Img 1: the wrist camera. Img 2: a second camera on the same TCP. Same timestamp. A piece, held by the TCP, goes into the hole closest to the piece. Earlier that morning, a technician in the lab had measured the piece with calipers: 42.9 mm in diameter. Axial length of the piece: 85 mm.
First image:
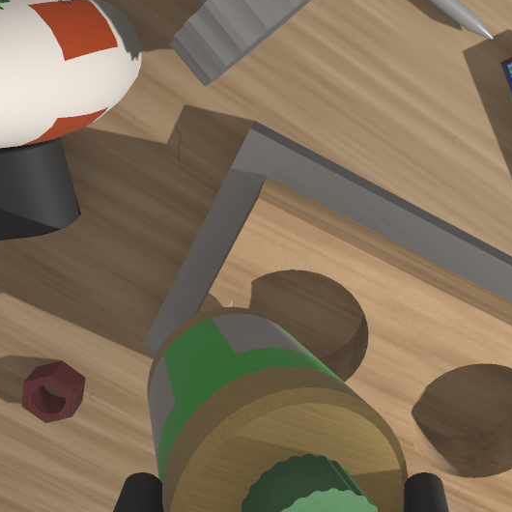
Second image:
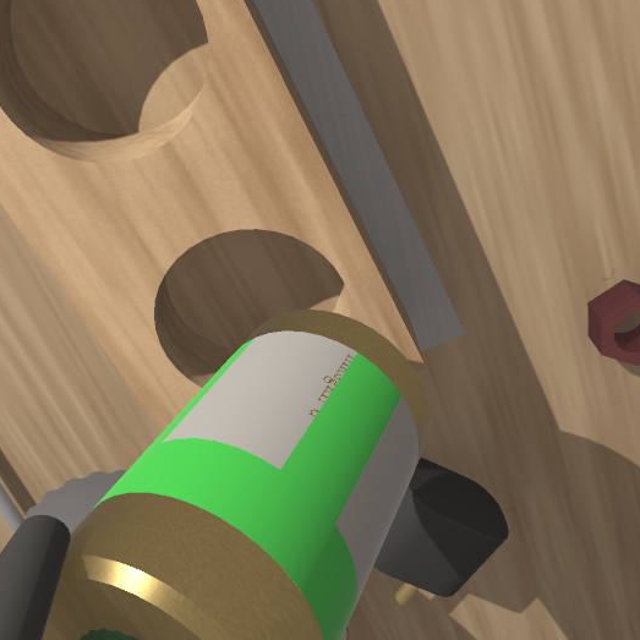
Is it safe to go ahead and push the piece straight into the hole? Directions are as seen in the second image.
Not yet. Swing the piece's tail end 25° right, pivoting on its leading end. Move the piece 17.0 mm left and 8.8 mm to the near side. Then guide it straight in.
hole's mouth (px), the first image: (295, 336)
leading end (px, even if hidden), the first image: (225, 380)
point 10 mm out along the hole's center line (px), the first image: (293, 354)
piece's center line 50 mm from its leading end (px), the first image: (267, 456)
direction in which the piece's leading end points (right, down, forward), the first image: [-0.33, -0.06, 0.94]
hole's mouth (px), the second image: (252, 319)
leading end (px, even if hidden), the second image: (333, 394)
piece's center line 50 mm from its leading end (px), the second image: (221, 564)
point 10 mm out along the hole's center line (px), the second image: (251, 342)
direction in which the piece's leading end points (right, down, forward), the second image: [0.45, -0.43, 0.78]
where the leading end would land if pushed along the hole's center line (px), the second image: (327, 348)
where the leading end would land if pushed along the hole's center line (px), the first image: (235, 346)
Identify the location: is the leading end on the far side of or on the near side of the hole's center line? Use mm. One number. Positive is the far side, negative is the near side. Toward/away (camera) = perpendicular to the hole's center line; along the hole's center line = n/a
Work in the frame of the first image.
7.2
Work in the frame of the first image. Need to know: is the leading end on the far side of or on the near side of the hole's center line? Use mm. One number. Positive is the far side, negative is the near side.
7.2
